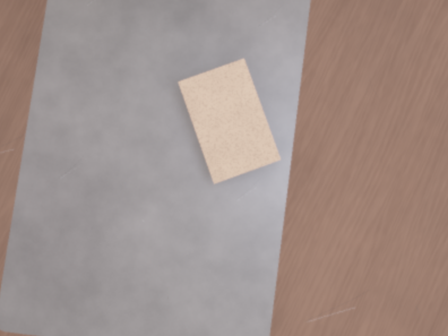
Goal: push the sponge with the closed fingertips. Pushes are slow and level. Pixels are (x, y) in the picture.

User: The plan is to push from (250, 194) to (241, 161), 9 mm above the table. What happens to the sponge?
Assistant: It slides along with almost no turn.
